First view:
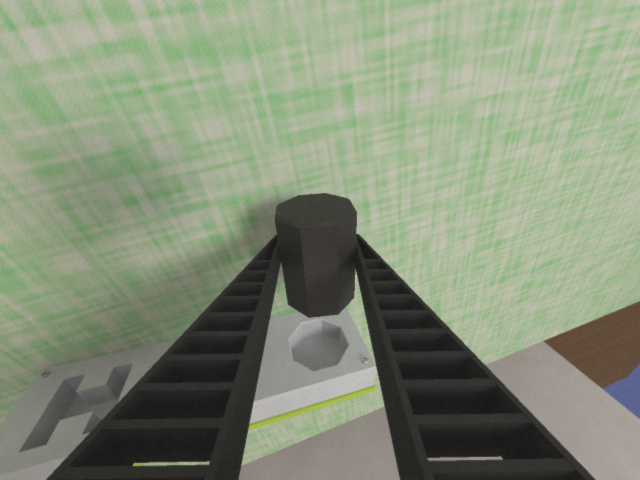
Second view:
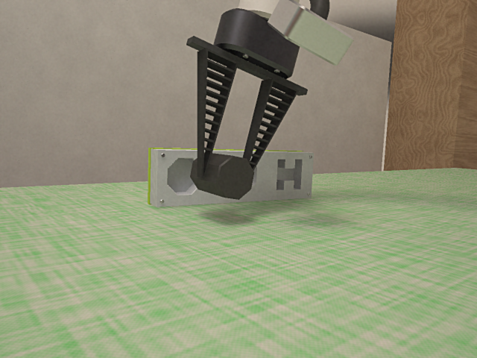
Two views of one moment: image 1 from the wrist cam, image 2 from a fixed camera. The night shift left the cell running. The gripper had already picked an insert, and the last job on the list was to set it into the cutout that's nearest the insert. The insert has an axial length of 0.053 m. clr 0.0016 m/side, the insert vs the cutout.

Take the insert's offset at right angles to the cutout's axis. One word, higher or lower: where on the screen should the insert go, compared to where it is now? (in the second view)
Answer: lower
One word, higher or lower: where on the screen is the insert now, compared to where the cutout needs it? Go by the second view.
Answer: higher
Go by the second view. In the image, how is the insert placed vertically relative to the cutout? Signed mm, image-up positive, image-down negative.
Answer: +10.0 mm
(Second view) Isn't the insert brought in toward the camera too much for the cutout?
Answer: Yes
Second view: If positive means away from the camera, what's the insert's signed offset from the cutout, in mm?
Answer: -2.3 mm
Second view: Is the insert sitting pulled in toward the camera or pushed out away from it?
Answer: Pulled in toward the camera, 2.3 mm.
